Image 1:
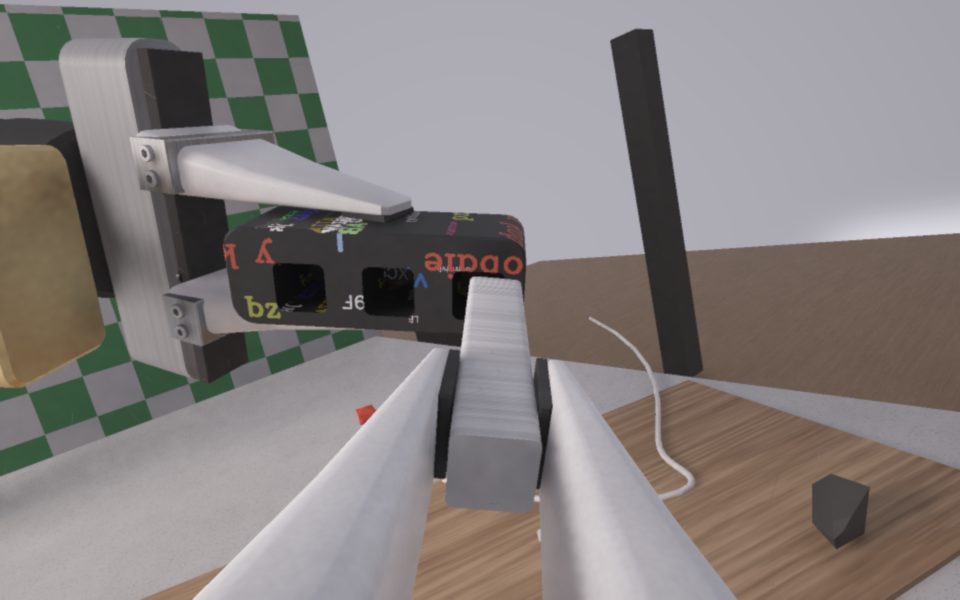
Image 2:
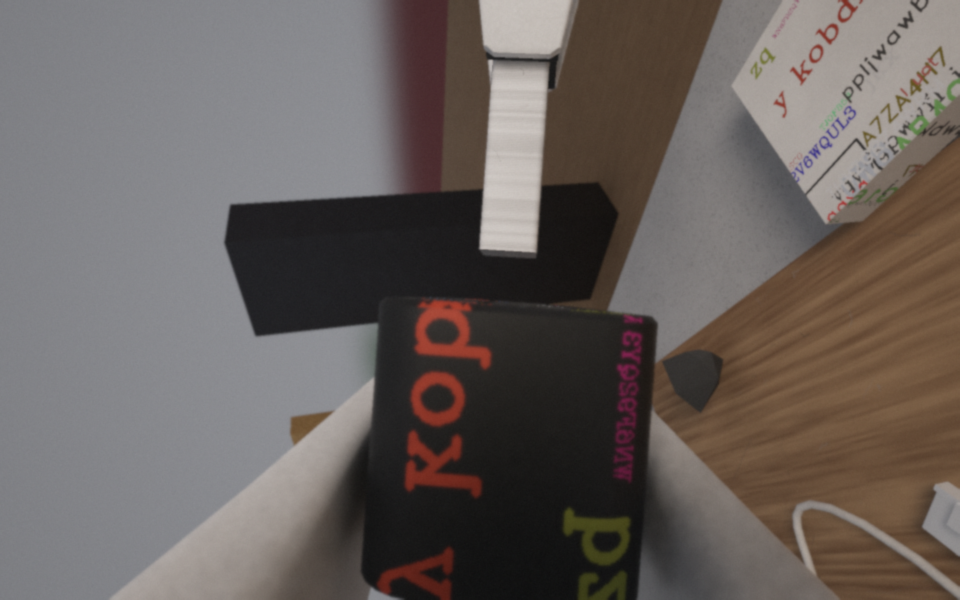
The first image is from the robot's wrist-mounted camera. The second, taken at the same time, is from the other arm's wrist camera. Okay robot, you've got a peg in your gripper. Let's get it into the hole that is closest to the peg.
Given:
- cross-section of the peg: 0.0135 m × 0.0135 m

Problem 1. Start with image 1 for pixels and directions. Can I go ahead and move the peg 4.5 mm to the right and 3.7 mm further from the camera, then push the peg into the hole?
No. That move goes the wrong way. Roll the peg 3° anticlockwise, as seen from its back end. Shift the peg 4.5 mm to the left and 3.7 mm further from the camera. Then push it straight in.
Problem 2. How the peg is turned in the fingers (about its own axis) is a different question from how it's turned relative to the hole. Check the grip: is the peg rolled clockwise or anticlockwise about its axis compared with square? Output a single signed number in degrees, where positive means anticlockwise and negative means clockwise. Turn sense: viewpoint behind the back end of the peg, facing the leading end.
0
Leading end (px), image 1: (493,302)
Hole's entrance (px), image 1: (478,296)
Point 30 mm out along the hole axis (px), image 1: (470,342)
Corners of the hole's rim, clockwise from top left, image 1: (452,270), (505,272), (503,322), (451,319)
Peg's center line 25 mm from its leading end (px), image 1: (493,343)
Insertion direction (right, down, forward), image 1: [0.06, -0.37, 0.93]
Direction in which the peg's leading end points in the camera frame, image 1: [0.03, -0.37, 0.93]
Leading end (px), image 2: (508,253)
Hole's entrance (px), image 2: (519,302)
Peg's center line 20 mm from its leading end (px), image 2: (514,173)
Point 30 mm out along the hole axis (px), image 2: (528,176)
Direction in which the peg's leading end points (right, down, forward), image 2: [-0.07, 1.00, -0.03]
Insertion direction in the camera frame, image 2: [-0.07, 1.00, 0.01]
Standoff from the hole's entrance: 11.8 mm
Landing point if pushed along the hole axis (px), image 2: (505,301)
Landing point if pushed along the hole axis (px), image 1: (495,286)
